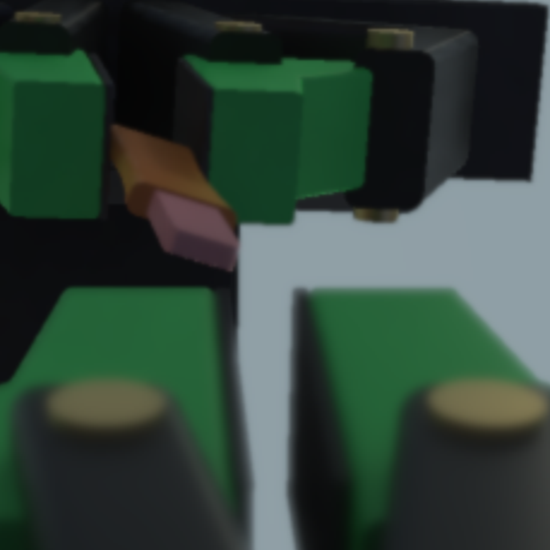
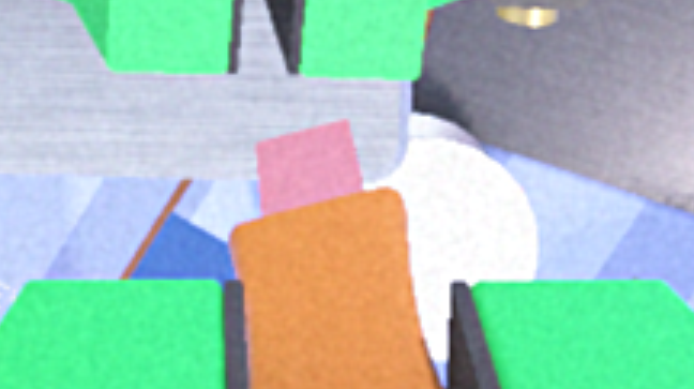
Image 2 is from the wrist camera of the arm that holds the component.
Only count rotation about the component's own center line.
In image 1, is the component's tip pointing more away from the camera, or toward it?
toward

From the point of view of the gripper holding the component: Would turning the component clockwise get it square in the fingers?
yes

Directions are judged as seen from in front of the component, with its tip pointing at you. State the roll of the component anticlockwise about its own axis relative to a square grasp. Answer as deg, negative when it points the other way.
-15
